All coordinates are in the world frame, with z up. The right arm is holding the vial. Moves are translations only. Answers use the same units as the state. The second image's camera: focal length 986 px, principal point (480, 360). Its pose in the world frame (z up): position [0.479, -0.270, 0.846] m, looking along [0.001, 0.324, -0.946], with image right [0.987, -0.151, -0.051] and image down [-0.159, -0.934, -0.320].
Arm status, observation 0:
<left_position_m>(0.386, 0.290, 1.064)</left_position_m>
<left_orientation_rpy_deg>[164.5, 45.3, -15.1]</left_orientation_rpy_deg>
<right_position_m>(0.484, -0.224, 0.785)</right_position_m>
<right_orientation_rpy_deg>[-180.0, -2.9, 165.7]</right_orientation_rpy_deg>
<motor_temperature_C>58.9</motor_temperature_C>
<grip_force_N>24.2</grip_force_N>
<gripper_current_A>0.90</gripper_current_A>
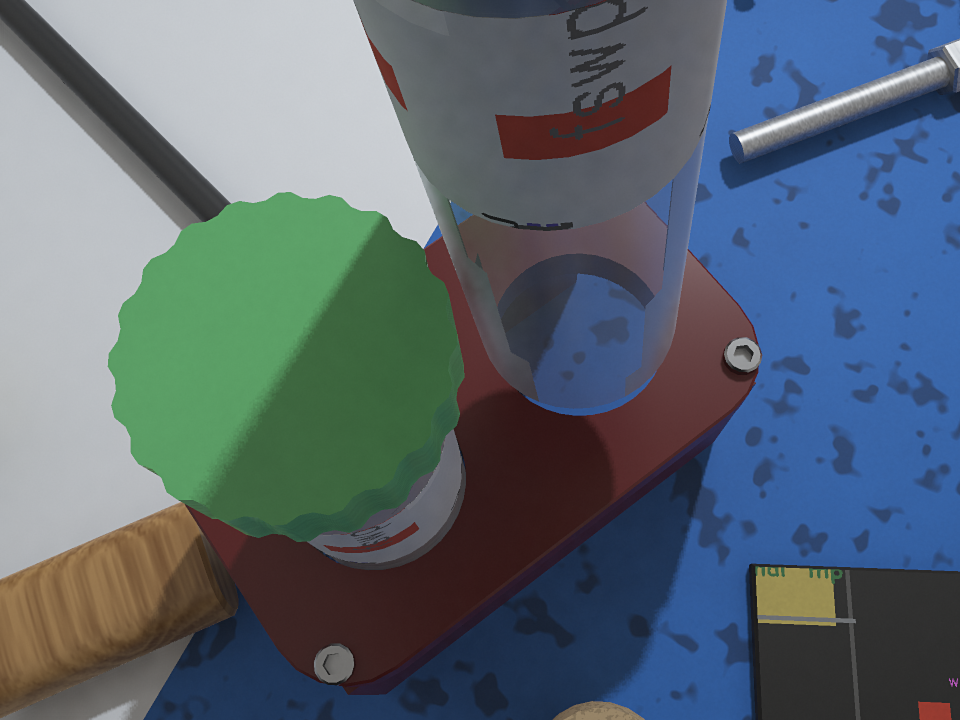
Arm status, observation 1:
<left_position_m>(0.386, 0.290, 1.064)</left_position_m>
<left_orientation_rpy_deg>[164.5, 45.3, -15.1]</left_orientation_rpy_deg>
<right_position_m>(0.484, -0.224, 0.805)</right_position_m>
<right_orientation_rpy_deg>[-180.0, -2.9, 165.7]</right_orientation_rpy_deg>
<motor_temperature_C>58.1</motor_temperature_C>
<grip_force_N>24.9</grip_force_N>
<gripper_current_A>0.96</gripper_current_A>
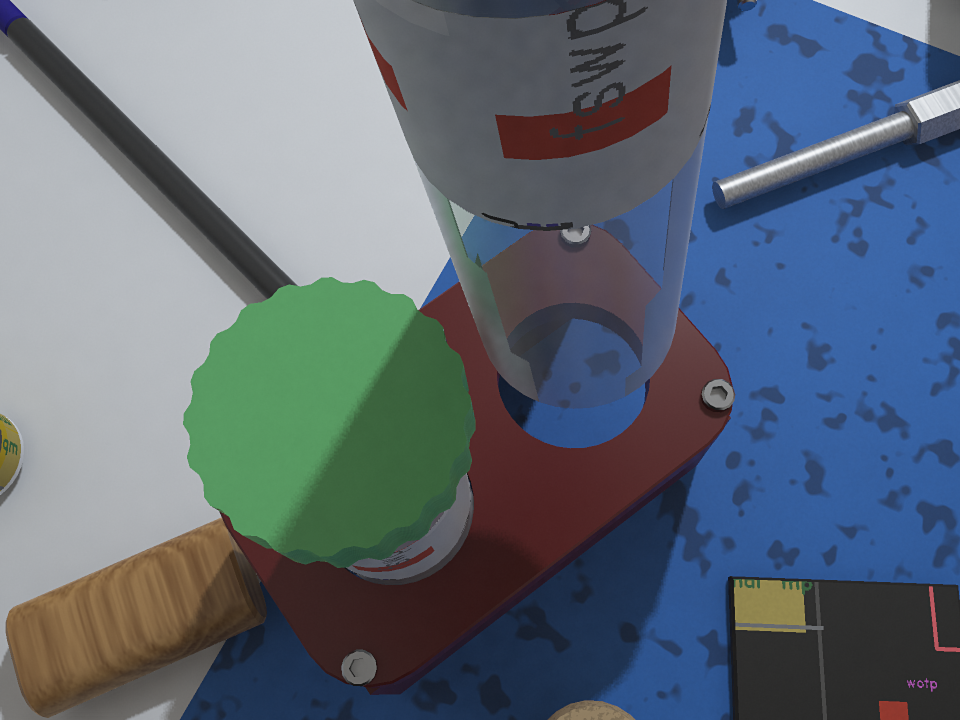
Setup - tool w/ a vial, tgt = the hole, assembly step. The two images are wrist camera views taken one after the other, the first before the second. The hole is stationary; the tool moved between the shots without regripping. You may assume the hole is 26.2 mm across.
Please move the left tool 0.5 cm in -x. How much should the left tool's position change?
(-0.005, 0.000, 0.000)
